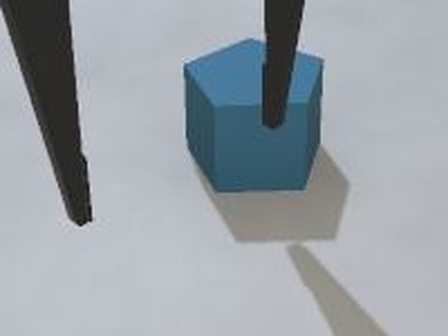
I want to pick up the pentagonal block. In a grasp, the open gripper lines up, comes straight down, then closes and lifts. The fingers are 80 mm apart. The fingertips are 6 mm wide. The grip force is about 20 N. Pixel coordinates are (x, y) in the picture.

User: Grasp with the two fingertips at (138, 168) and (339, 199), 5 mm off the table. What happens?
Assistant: A finger catches its edge, and pushes it aside.
